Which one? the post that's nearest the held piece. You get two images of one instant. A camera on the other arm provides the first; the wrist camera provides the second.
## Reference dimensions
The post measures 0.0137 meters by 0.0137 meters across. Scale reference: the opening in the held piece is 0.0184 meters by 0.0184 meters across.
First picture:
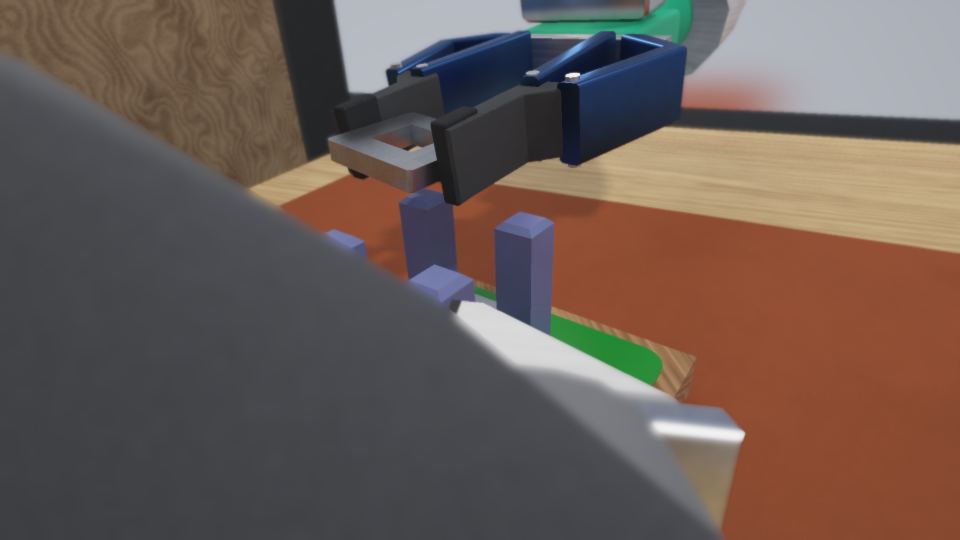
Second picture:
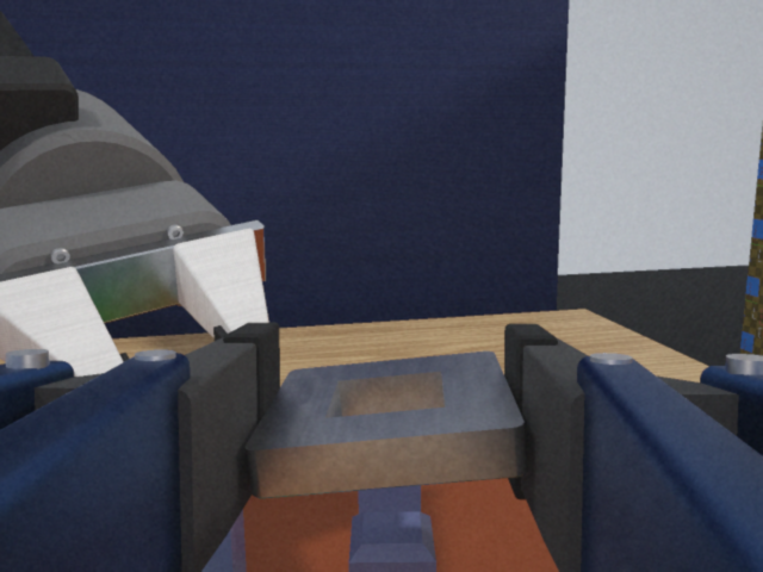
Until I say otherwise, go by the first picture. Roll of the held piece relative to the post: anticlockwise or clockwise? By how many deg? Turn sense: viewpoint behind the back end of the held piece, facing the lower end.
3° clockwise
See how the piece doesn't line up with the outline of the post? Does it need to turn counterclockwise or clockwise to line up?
counterclockwise
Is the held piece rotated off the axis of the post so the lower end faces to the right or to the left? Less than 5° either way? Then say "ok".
ok
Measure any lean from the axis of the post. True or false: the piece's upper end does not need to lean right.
true
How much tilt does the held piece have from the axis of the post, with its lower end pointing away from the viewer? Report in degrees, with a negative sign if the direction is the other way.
5
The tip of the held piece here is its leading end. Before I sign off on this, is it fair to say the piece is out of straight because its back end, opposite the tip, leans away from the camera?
No
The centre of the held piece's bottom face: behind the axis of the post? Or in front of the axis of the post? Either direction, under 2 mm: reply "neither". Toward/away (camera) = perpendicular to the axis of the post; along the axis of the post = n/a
In front
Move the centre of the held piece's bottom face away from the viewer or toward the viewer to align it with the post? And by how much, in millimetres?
2.7 mm away
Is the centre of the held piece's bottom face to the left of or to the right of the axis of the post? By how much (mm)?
3.0 mm left
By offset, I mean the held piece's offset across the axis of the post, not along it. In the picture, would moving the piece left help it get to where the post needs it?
No
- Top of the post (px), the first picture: (425, 195)
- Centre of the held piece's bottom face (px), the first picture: (412, 158)
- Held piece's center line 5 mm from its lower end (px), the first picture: (411, 144)
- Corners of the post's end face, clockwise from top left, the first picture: (405, 196), (424, 188), (444, 193), (426, 202)
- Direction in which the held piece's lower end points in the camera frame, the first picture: [-0.02, 0.82, 0.57]
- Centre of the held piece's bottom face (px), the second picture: (392, 435)
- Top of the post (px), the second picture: (391, 527)
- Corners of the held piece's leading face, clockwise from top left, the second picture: (295, 405), (496, 387), (530, 477), (249, 500)
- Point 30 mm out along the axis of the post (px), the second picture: (390, 352)
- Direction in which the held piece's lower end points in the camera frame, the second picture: [0.11, 0.98, 0.17]
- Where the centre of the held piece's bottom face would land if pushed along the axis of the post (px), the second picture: (392, 514)
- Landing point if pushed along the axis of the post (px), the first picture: (416, 198)
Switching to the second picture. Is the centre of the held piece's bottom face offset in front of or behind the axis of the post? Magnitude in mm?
4.1 mm behind
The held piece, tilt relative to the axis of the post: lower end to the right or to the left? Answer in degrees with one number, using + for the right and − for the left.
6
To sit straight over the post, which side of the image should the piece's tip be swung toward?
Left
